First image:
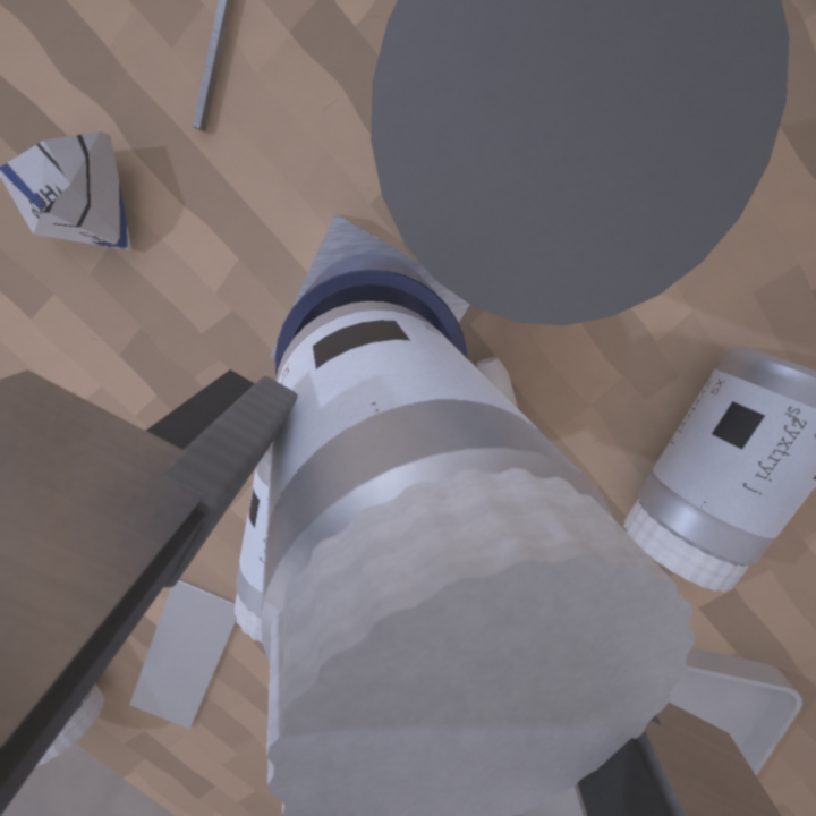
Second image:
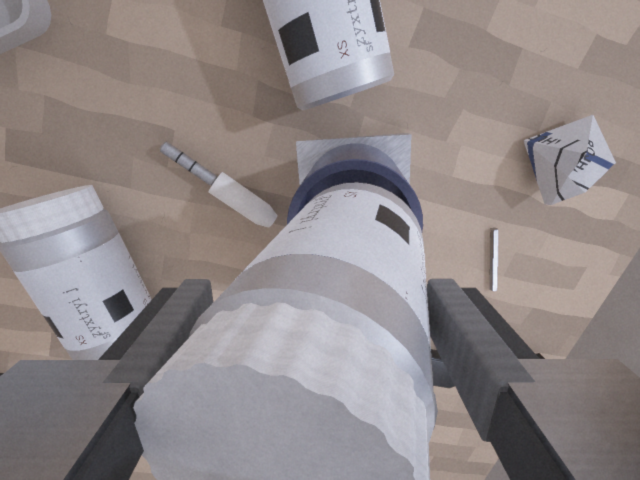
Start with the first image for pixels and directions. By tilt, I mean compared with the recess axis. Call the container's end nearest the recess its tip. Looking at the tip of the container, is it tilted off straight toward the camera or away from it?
Toward

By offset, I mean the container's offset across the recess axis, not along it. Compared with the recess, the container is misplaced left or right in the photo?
Left

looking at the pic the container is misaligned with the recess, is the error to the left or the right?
to the left

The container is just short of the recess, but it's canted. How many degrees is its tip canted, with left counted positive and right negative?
+9°

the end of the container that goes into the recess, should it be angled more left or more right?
right
